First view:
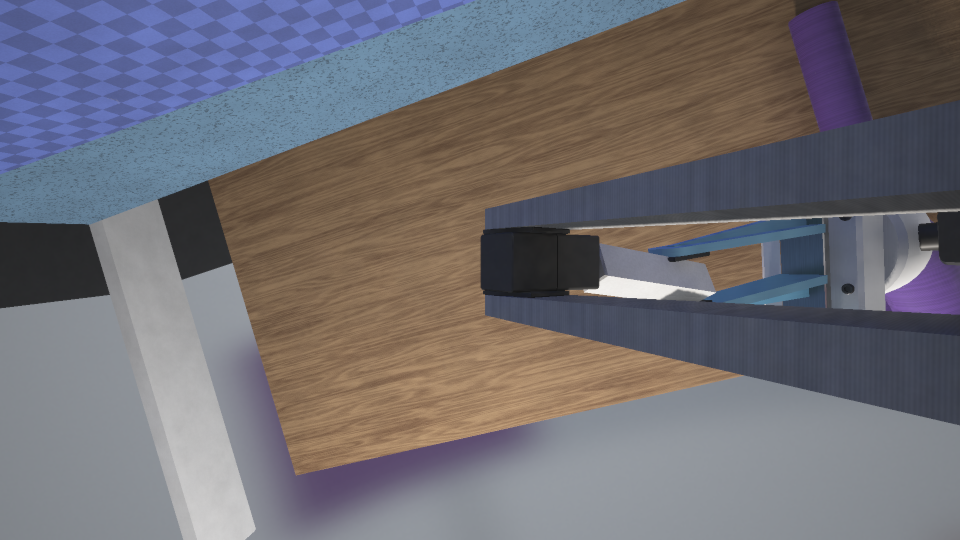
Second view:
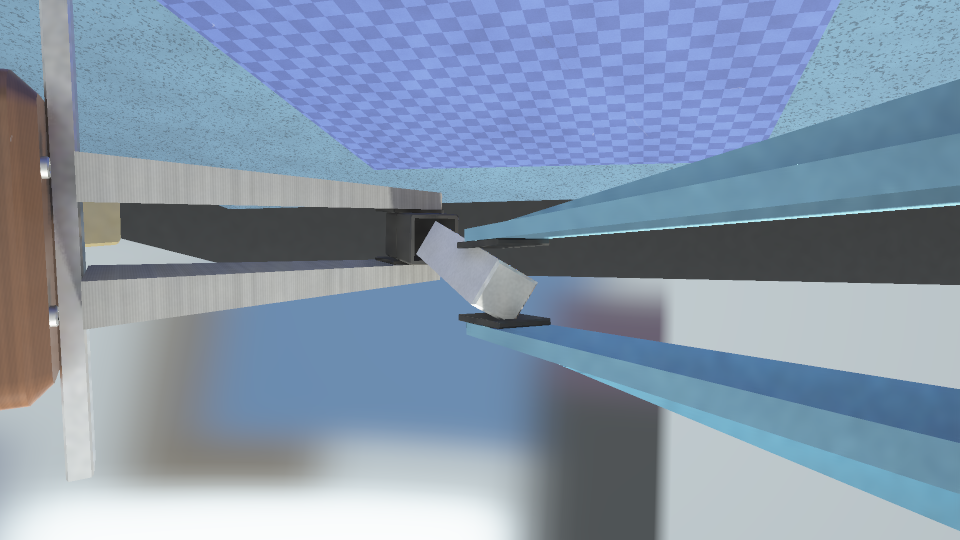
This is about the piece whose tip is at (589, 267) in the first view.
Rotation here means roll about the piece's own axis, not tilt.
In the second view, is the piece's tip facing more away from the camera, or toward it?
away
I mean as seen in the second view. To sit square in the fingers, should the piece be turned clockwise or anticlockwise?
anticlockwise
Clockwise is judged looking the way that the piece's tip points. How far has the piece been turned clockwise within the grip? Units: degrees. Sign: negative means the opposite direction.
29.0
